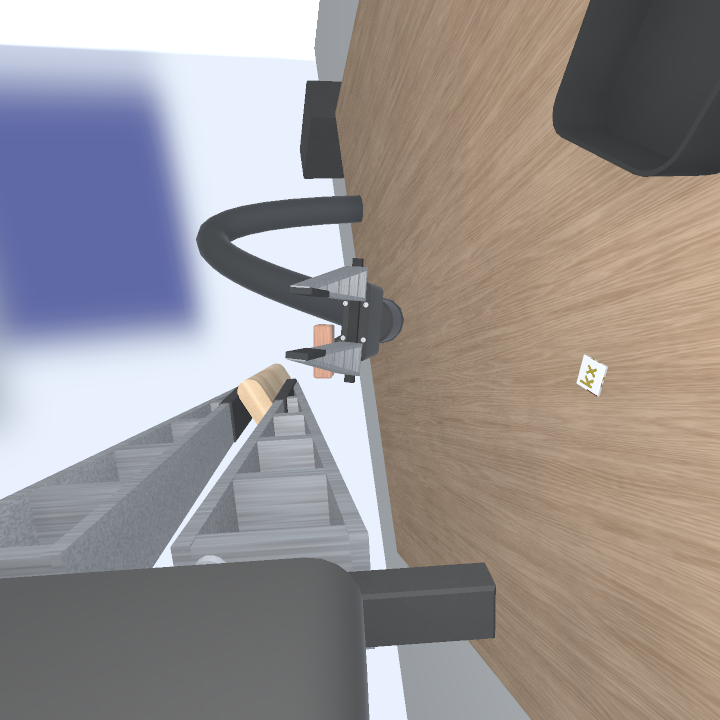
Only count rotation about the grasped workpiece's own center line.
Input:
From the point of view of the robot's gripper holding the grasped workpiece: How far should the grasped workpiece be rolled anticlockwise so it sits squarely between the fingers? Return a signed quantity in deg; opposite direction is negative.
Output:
-28
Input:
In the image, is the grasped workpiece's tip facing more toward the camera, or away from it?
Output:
away
